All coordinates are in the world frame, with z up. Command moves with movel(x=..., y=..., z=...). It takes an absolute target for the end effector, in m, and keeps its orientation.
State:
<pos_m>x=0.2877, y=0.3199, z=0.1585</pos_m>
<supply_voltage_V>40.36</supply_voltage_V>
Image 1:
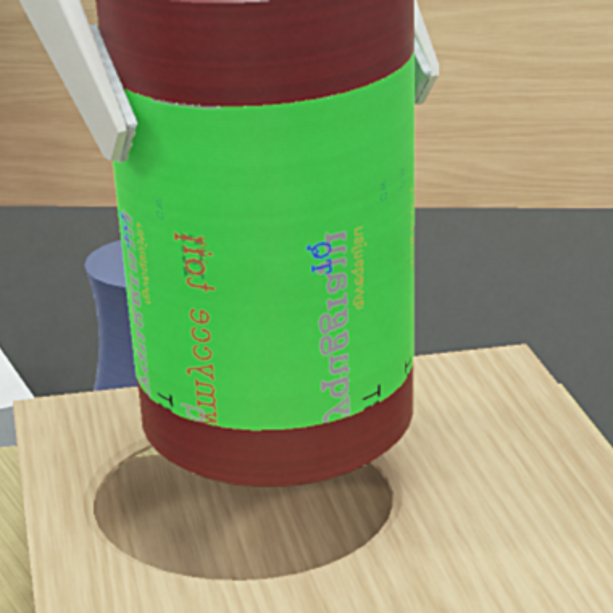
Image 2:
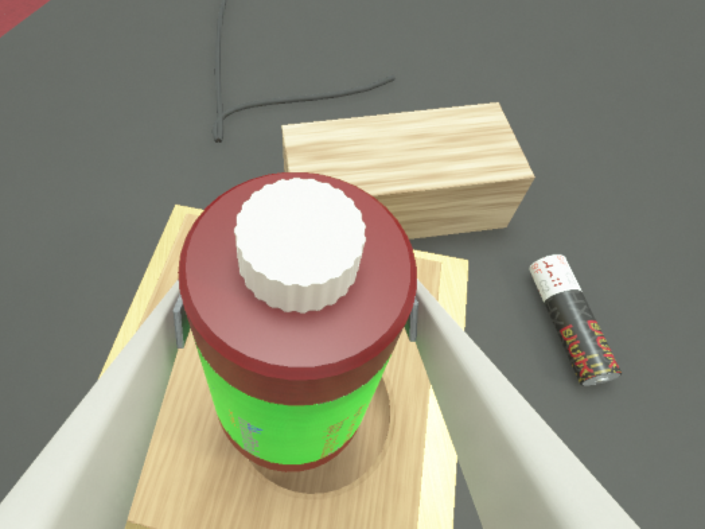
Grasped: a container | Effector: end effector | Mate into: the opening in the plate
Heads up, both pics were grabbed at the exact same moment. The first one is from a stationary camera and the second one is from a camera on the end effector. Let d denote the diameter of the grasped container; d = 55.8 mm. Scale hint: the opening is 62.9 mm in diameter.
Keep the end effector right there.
movel(x=0.2877, y=0.3199, z=0.1585)

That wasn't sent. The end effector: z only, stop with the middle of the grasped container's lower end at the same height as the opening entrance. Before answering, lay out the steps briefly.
Now at x=0.2877, y=0.3199, z=0.1585
Move by x=0.0000, y=0.0000, z=-0.0161
x: 0.2877 + 0.0000 = 0.2877
y: 0.3199 + 0.0000 = 0.3199
z: 0.1585 - 0.0161 = 0.1424
Answer: movel(x=0.2877, y=0.3199, z=0.1424)

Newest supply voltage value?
40.36 V
